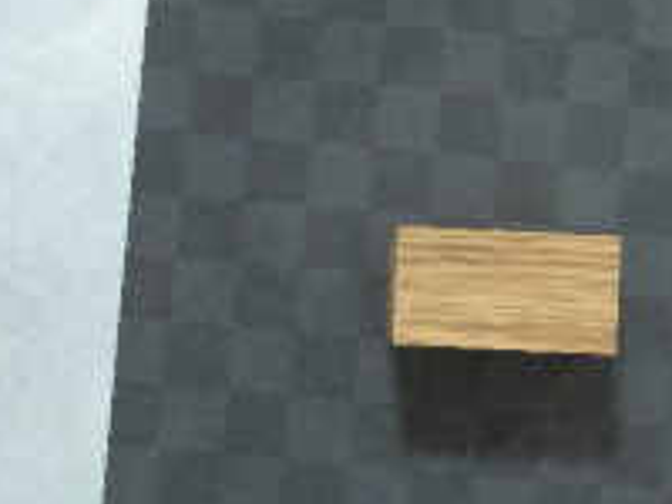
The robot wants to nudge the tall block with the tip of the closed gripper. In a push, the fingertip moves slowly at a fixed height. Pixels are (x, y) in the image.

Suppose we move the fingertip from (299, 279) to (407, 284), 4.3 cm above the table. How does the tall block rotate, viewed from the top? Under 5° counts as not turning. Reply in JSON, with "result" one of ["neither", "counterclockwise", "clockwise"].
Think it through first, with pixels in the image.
In the image, it goes mostly right.
The center of mass is at (497, 288).
The push's line passes through the center of mass.
Pushing right, through the center of mass, slides it with almost no turn.
Answer: {"result": "neither"}
